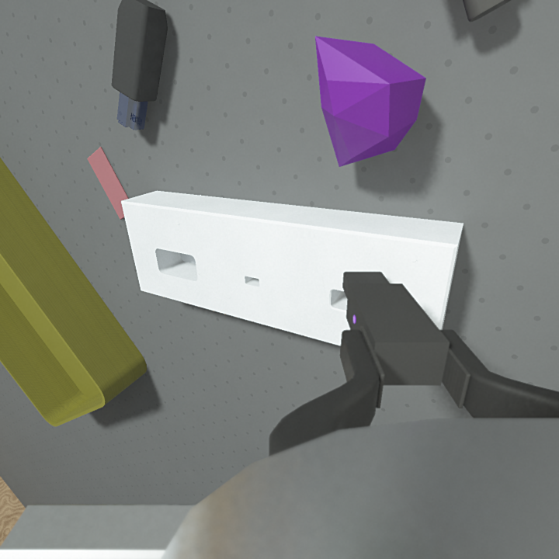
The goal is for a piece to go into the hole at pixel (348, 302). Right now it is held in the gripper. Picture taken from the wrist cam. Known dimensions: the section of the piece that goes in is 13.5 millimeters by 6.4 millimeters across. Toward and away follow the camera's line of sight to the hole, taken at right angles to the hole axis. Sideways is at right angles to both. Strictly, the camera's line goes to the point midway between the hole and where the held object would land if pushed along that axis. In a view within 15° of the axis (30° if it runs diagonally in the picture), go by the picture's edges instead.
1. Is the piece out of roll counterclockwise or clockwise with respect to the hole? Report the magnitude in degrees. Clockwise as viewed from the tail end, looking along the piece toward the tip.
clockwise, 0.9°
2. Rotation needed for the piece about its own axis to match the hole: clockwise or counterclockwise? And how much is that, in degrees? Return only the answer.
counterclockwise, 0.9°
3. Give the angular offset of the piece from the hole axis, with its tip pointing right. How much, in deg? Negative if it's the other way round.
-23.2
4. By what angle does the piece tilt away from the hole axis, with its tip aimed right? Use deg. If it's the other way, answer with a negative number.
-23.2
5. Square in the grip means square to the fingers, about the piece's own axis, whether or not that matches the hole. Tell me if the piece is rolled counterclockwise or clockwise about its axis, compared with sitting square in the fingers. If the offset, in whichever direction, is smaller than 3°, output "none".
none
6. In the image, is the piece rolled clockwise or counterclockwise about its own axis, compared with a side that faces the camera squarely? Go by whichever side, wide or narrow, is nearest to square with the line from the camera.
clockwise
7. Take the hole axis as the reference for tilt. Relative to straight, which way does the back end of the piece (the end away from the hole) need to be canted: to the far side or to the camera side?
Far side
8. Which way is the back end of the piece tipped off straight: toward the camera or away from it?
The back end is tipped toward the camera.
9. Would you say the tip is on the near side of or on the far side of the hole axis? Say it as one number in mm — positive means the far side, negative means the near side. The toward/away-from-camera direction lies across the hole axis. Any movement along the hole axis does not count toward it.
-16.3
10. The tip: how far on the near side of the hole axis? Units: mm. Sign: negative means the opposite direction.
16.3
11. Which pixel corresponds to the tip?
(361, 279)
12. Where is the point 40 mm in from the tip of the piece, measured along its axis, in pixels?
(396, 341)
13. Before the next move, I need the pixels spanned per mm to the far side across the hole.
2.1
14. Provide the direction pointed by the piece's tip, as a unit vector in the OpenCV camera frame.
[0.00, -0.38, 0.93]
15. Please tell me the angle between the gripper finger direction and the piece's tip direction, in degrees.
0.0°
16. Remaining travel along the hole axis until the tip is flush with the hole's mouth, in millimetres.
7.7 mm
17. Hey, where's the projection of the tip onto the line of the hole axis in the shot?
(342, 312)
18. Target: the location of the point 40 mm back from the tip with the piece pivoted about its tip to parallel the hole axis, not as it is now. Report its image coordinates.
(317, 340)
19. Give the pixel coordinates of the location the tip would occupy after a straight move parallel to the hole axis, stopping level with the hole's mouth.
(367, 270)
